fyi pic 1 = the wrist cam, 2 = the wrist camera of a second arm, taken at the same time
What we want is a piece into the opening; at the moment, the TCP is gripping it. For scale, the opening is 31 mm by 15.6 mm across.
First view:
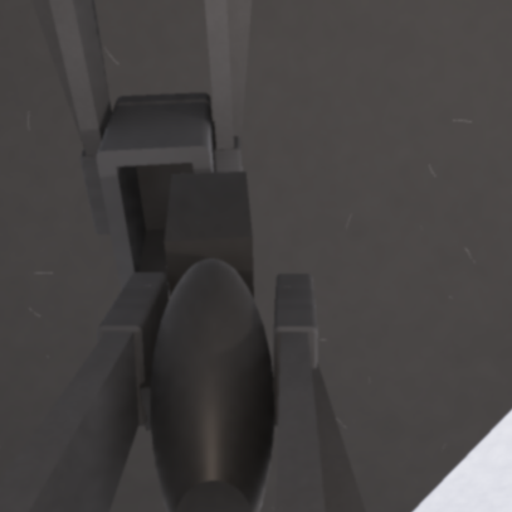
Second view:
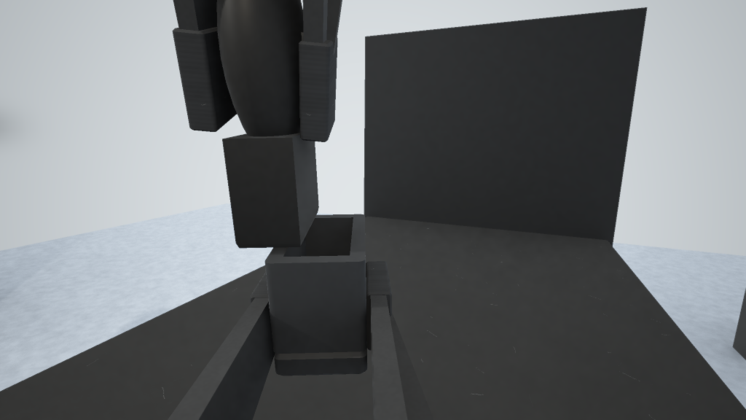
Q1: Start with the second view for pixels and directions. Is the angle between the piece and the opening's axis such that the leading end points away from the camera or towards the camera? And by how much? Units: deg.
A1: 0 degrees

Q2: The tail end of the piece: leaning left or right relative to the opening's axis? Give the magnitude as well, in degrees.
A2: 1 degree left

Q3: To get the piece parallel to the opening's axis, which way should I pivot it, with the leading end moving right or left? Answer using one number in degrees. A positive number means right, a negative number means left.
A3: -1

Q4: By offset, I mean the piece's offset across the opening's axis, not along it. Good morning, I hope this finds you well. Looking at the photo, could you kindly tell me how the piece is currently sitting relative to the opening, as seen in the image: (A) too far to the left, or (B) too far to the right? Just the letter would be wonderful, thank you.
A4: A

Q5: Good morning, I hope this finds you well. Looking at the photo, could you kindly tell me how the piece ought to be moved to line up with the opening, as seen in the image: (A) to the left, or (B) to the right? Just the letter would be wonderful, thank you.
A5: B

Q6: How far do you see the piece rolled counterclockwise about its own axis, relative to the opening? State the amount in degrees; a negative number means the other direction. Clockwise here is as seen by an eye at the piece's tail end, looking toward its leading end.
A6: -1

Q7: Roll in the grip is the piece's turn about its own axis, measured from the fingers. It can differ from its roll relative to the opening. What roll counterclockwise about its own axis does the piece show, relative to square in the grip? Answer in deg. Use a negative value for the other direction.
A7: 0

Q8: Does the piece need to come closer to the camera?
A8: Yes.
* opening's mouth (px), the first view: (163, 226)
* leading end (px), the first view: (212, 230)
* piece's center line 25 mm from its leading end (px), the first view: (213, 305)
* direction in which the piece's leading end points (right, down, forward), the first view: [-0.13, -0.50, 0.86]
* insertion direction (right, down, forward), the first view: [-0.12, -0.51, 0.85]
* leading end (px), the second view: (284, 227)
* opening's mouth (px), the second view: (323, 234)
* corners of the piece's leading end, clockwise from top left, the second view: (271, 213), (317, 212), (300, 247), (239, 248)
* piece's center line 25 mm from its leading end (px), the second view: (275, 135)
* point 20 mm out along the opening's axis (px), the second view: (319, 161)
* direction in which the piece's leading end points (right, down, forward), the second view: [0.02, 0.96, 0.27]
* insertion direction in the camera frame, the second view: [0.01, 0.96, 0.27]
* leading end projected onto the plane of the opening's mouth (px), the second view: (284, 234)
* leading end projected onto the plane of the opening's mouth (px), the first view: (212, 226)
